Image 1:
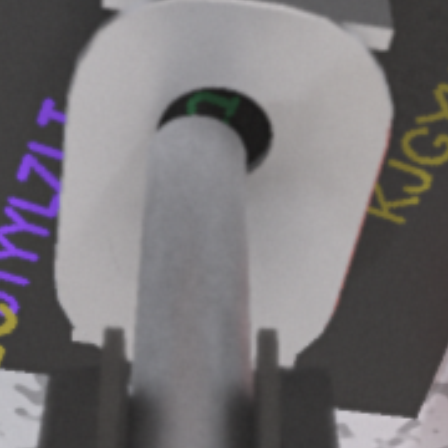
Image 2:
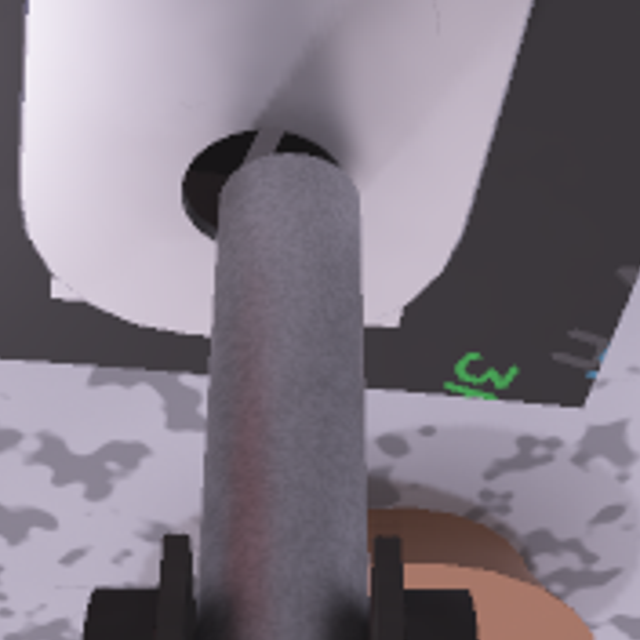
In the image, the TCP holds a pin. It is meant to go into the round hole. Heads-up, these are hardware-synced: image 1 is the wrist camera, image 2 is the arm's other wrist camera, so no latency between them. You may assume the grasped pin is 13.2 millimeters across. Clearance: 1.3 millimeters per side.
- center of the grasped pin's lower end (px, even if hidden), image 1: (196, 150)
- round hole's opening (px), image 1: (215, 136)
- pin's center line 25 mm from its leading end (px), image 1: (194, 270)
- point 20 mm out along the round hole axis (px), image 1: (211, 232)
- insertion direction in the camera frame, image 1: [0.02, -0.72, 0.69]
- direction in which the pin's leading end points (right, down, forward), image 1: [-0.01, -0.70, 0.72]
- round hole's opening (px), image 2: (263, 193)
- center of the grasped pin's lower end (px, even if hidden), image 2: (290, 193)
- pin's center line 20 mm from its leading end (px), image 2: (287, 352)
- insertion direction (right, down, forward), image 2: [-0.03, -0.81, 0.59]
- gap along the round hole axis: 1 mm
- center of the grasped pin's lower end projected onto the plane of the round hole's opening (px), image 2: (289, 182)
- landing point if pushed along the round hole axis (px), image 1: (196, 143)
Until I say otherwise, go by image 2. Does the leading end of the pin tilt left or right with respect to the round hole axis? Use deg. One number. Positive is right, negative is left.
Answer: 1
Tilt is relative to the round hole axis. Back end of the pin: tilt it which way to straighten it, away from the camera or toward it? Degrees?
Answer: Toward the camera, 2°
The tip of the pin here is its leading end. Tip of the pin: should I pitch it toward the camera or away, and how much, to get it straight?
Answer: Away, 2°
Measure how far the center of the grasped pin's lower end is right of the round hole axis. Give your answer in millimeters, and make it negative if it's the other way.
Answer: 2
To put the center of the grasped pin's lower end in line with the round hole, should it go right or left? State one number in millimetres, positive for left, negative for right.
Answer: 2
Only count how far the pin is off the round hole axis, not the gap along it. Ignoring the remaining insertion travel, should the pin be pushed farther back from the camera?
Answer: Yes.
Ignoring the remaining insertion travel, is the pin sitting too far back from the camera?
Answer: No.
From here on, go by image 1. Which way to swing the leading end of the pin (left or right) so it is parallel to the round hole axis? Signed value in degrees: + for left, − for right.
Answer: -1
